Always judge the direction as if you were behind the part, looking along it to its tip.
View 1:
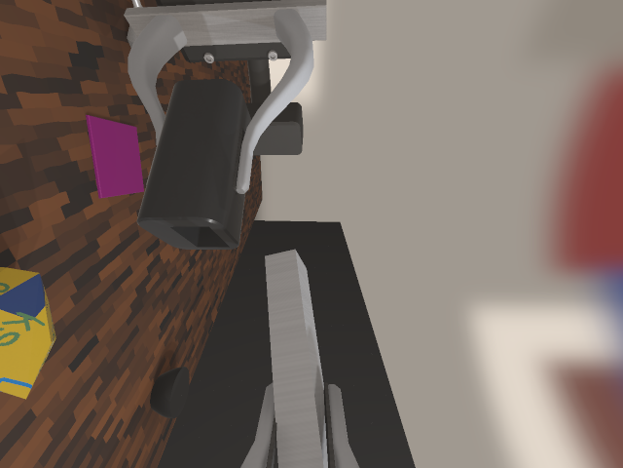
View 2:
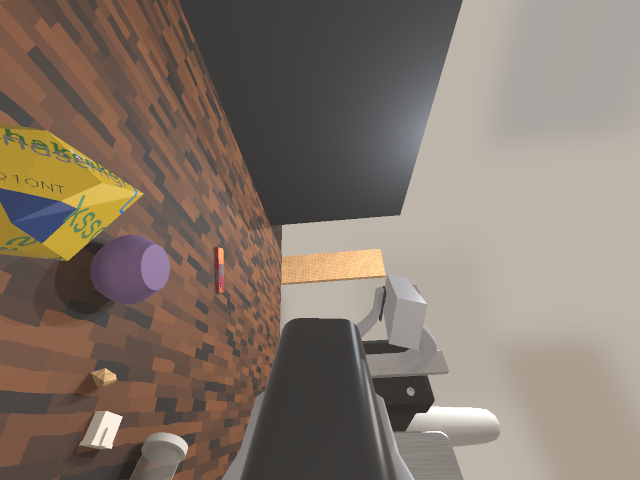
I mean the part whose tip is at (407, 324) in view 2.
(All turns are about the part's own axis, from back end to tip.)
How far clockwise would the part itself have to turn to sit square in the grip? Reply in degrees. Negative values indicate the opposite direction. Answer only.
13
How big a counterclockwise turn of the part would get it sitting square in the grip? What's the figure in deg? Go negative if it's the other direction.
-13
